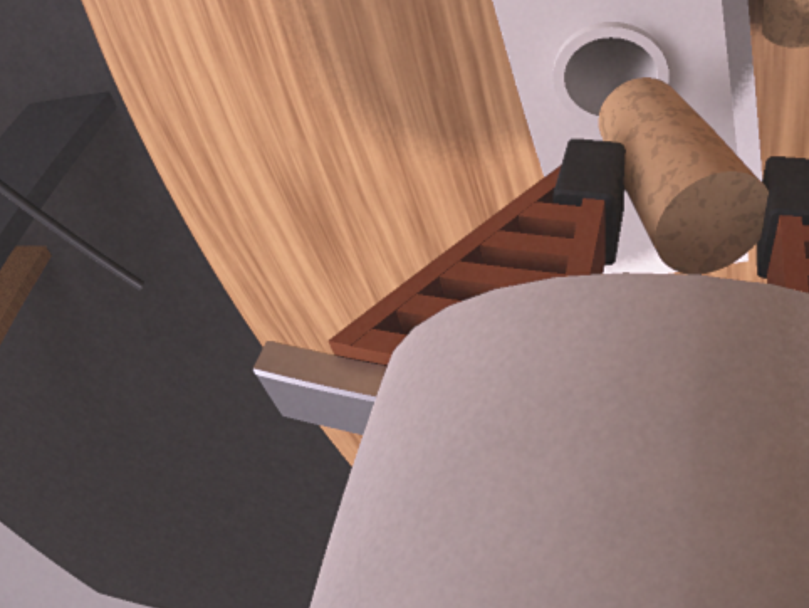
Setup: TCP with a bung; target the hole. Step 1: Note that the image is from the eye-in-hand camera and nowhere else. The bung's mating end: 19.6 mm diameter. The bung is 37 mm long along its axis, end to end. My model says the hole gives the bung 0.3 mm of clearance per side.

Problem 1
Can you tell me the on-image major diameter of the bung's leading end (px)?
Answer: 86

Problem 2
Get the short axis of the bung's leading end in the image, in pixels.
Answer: 70

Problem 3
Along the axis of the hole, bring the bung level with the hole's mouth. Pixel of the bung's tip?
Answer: (637, 85)

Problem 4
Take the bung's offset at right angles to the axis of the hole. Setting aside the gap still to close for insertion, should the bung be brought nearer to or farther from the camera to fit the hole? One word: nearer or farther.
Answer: nearer

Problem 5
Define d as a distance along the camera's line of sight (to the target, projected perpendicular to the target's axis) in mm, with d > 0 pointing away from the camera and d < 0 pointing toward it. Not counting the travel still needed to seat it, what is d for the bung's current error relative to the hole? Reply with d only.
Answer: 2

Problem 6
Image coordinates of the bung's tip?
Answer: (639, 116)

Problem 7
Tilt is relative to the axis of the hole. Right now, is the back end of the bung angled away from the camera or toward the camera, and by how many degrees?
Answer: Toward the camera, 4 degrees

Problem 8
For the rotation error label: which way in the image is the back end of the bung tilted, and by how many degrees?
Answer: Right, 17°

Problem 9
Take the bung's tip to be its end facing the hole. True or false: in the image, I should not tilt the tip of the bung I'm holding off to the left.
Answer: True

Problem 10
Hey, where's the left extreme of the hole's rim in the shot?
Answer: (564, 80)

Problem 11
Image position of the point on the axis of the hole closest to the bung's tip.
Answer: (611, 109)

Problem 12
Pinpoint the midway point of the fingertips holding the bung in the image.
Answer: (692, 184)

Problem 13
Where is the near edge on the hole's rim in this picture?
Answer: (609, 37)

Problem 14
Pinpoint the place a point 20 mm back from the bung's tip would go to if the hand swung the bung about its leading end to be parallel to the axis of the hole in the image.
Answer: (644, 180)

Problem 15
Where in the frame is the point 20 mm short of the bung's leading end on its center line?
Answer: (676, 169)

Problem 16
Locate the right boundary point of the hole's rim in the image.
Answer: (658, 76)

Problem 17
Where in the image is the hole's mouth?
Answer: (611, 78)
